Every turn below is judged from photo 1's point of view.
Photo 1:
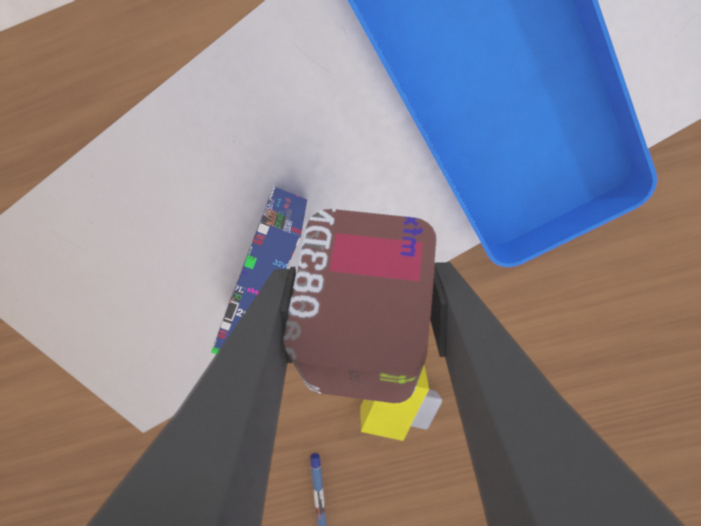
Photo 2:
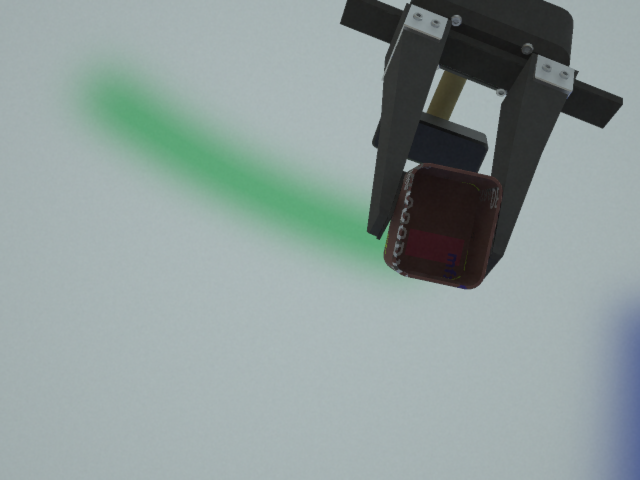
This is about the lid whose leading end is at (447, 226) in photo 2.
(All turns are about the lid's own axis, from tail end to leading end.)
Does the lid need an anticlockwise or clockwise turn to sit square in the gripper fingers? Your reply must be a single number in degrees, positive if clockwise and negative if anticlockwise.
-9.9

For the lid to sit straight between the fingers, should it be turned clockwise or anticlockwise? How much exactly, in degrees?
anticlockwise, 9.9°
